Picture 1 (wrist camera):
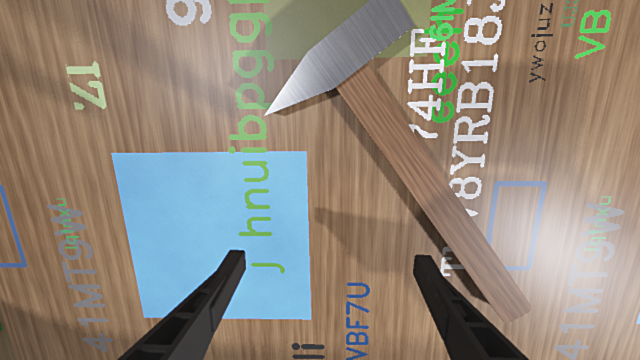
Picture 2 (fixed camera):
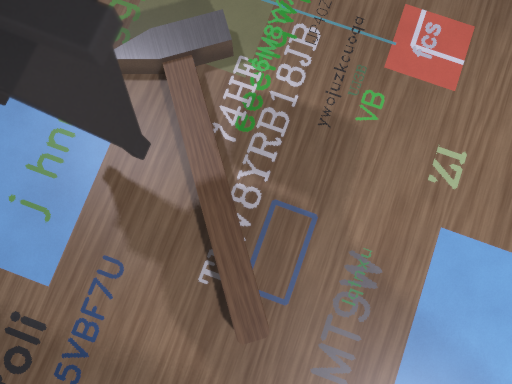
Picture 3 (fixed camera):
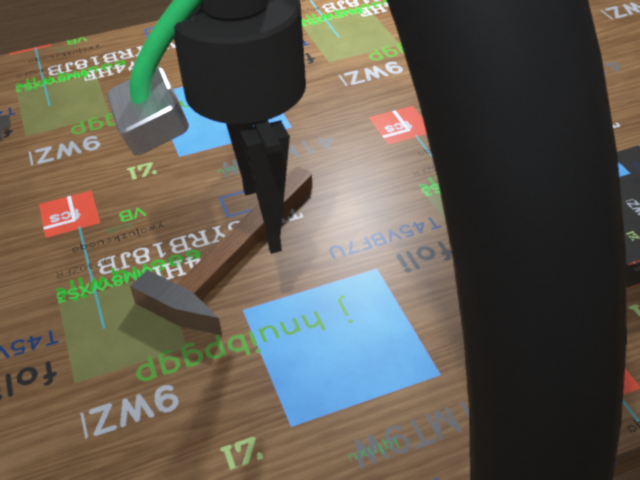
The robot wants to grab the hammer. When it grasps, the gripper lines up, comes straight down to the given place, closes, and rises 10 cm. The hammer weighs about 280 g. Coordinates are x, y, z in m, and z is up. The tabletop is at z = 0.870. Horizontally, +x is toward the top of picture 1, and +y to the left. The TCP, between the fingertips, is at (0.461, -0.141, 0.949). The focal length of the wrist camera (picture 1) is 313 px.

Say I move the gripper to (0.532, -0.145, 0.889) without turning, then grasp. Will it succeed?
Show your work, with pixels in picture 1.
Open fingertips: (276, 76) and (403, 77)
Their height above the table: 0.019 m
Way in: clear.
The fingers overlap it by 0.003 m from their tips.
Width at the pads: 0.035 m
Once gripped, the pads press on it about 15° from head-on.
Weight: about 280 g
Center of mass: (356, 75), 0.019 m horizontally from the middle of where it's gripped
The pads can hold that.
Answer: Yes
